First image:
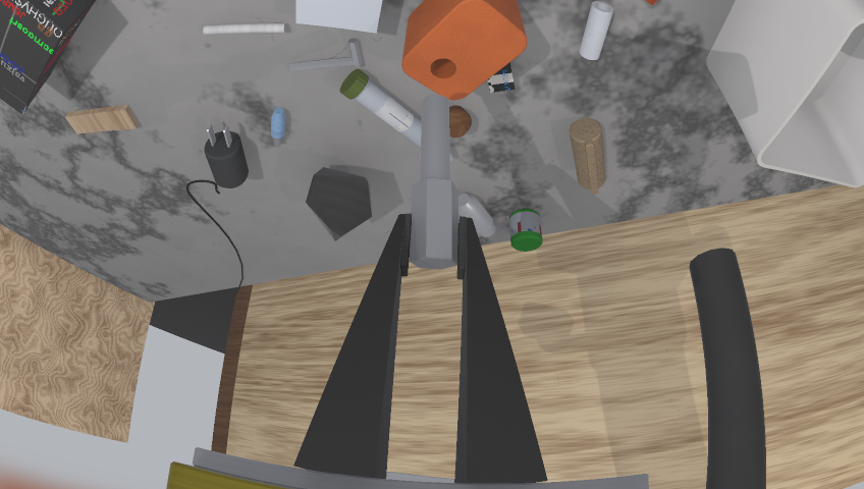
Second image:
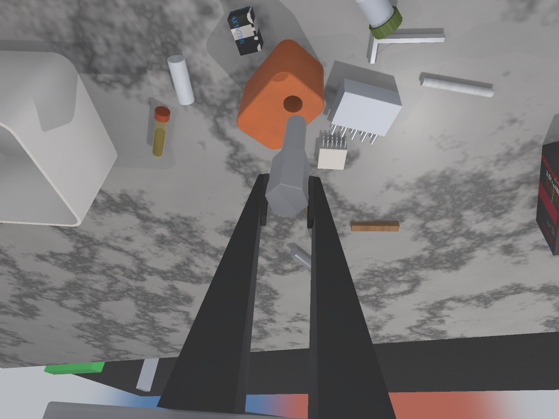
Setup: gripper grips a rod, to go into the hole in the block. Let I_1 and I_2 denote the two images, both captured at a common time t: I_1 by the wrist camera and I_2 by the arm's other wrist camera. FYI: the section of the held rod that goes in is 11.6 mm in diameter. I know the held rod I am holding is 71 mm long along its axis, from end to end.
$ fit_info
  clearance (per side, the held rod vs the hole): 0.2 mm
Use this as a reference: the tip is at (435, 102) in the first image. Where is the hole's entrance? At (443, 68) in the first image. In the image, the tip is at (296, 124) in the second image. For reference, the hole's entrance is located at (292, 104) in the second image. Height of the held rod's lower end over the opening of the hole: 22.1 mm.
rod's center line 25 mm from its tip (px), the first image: (435, 152)
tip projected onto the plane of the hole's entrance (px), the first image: (436, 71)
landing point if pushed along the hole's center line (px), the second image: (297, 101)
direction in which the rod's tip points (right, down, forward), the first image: [0.02, -0.96, 0.26]

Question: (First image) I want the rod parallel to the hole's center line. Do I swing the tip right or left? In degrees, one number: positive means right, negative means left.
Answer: 1
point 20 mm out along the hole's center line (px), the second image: (291, 124)

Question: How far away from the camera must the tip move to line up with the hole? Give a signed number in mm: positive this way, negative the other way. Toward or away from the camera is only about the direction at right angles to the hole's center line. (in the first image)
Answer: -2

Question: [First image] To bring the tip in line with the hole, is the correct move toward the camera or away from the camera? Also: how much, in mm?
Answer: toward, 2 mm

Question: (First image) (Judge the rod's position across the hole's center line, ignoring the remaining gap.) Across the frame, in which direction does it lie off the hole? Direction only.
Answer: left

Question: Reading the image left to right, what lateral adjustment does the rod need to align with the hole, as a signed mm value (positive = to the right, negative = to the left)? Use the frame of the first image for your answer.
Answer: +3 mm
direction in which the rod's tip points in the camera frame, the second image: [0.09, -0.63, 0.77]

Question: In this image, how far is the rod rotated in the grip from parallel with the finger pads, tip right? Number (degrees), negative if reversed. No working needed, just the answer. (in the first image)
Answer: -2
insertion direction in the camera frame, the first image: [0.04, -0.89, 0.45]

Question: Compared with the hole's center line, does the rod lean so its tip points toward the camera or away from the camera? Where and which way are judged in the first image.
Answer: toward
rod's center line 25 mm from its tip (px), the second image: (293, 146)
